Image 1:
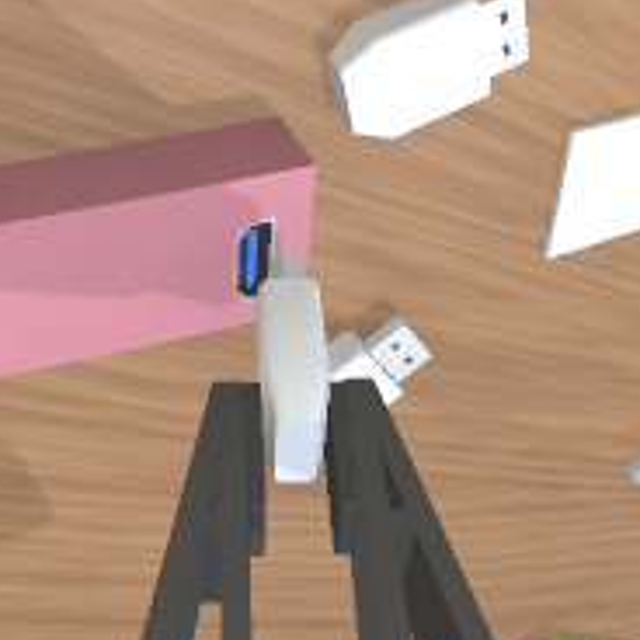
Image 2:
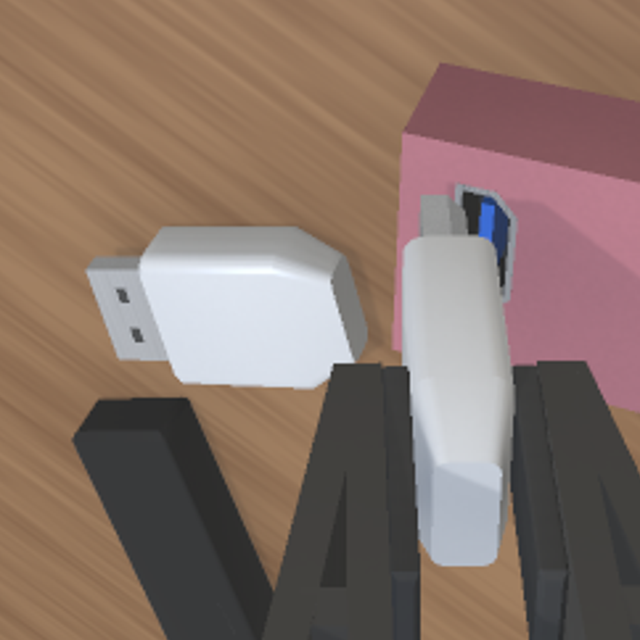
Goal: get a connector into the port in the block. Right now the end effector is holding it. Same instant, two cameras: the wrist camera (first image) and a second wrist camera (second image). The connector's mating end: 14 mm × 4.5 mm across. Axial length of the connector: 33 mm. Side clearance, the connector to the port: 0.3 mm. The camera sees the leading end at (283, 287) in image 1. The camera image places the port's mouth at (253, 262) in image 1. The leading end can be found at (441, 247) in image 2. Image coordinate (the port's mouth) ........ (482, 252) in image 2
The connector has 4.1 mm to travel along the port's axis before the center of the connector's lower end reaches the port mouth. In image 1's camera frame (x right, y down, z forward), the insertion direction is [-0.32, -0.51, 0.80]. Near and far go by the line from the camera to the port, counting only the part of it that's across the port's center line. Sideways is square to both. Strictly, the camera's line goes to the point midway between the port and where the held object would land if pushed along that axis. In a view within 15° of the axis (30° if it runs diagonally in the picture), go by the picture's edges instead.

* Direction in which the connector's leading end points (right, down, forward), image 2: [0.01, -0.51, 0.86]

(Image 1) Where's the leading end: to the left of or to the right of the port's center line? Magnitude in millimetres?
Right, 2 mm

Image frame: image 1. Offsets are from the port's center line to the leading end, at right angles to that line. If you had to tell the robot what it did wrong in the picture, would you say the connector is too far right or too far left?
I'd say it's too far right.
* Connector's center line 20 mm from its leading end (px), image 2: (454, 396)
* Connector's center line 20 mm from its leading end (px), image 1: (291, 380)
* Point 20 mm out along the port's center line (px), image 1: (305, 349)
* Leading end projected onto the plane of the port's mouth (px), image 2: (452, 223)
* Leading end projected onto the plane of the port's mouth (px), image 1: (273, 271)

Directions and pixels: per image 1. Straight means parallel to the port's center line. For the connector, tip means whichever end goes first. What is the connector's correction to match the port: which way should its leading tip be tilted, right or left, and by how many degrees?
Left, 16 degrees
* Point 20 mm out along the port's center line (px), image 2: (428, 382)

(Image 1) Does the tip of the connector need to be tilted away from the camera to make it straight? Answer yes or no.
no

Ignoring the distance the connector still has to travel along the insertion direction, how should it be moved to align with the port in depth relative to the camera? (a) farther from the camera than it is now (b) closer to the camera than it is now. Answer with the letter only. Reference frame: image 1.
b

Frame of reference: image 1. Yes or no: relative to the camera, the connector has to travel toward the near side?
Yes
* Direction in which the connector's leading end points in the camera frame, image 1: [0.01, -0.51, 0.86]

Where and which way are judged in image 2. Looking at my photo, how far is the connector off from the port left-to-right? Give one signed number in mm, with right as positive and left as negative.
-4 mm

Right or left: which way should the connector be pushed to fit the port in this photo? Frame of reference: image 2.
It should be pushed to the right.
